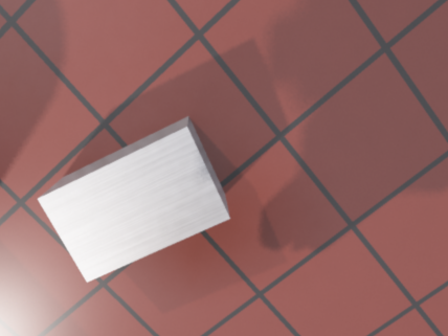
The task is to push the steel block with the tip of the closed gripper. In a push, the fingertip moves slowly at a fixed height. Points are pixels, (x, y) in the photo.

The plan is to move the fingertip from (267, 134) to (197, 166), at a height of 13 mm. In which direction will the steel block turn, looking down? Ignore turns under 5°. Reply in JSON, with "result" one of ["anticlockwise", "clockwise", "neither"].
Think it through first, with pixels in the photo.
In the photo, it goes mostly left.
The center of mass is at (139, 196).
The push's line passes through the center of mass.
Pushing left, through the center of mass, slides it with almost no turn.
Answer: {"result": "neither"}
